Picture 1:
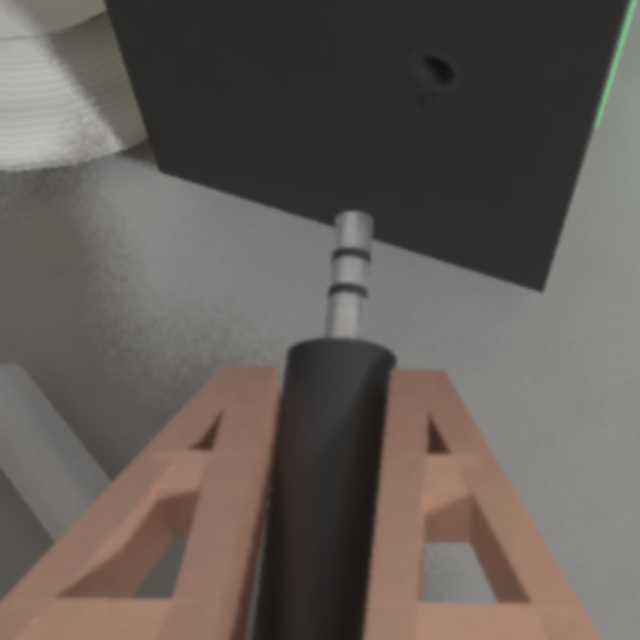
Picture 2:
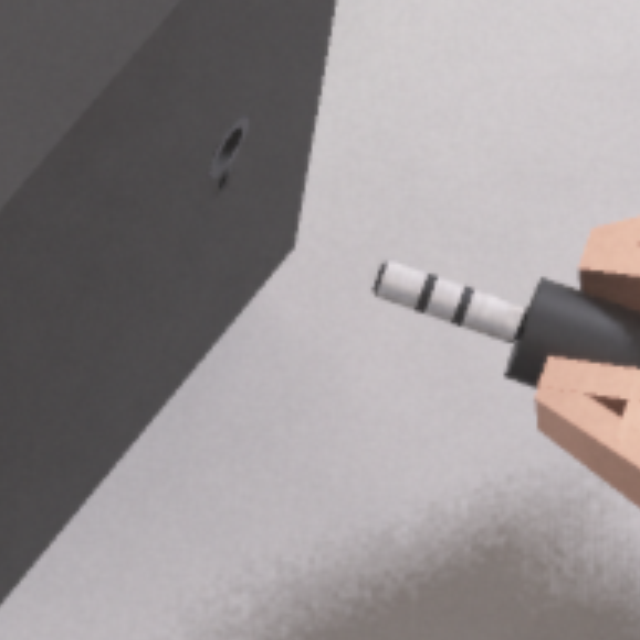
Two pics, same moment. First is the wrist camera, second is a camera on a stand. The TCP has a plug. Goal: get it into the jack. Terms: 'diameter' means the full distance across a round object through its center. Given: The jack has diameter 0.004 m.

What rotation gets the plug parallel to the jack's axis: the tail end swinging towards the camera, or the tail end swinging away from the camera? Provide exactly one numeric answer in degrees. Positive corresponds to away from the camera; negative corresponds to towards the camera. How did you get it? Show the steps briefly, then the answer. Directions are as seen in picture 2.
If it were straight, the plug would be seen about 77° from end-on
It's seen about 90° from end-on
Its tail end leans 90 - 77 = 13° away from the camera, so its leading end points towards the camera
=> -13

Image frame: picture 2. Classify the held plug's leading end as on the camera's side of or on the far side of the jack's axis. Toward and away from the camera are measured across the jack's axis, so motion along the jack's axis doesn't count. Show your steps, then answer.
Picture 2: leading end at (376, 276), jack at (228, 147)
Picture 1: leading end at (355, 215), jack at (435, 70)
Let g be the gap along the axis, d the offset away from picture 2's camera, and s the offset downward in picture 2
s ≈ 2.9 mm
In picture 2 it looks 17.4 mm out along the axis: 0.96 g + 0.28 d = 17.4
In picture 1 it looks -1.1 mm across the axis (right is positive): 0.71 d - 0.7 s = -1.1
Solving: g = 17.7 mm, d = 1.3 mm
=> far side

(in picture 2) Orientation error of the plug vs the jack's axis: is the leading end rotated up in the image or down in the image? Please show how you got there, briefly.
Leading end at (376, 276)
20 mm back along its center line: (585, 349)
If it were straight, that would be at (562, 390)
The difference has a component of 47.4 px up in the image
At about 11.47 px/mm, that's 47.4 / 11.47 = 4.1 mm
Its tail end leans asin(4.1 / 20) = 12° that way, so its leading end points down in the image
=> down
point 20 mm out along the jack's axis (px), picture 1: (363, 224)
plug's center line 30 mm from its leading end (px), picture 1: (324, 554)
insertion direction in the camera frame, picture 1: [0.29, -0.76, 0.58]
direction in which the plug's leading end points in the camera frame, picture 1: [0.01, -0.86, 0.52]
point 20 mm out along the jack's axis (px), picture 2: (412, 258)
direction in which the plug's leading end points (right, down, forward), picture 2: [-0.94, -0.34, 0.03]
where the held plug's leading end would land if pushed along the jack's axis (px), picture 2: (215, 177)
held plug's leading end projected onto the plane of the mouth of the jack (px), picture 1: (418, 83)
